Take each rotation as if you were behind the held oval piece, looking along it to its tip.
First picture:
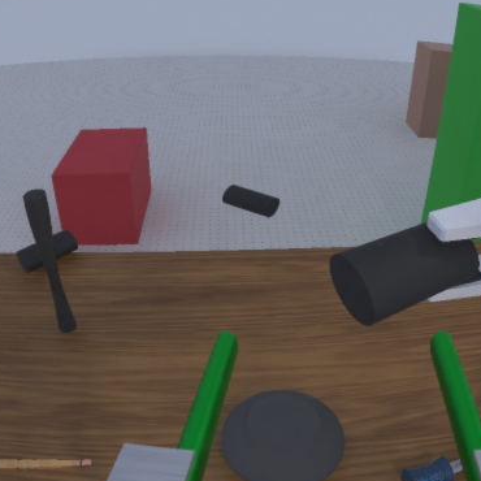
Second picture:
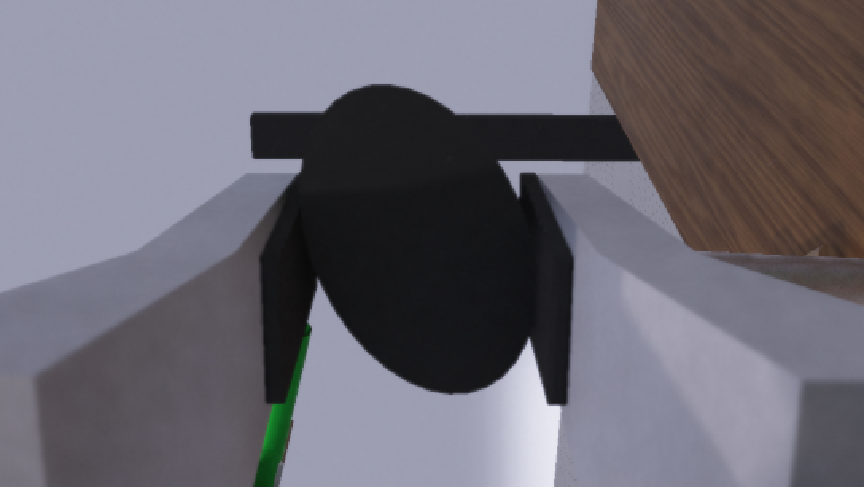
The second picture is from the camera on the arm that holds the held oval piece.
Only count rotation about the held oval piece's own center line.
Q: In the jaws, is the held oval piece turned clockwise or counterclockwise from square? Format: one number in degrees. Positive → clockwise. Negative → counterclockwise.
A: -25
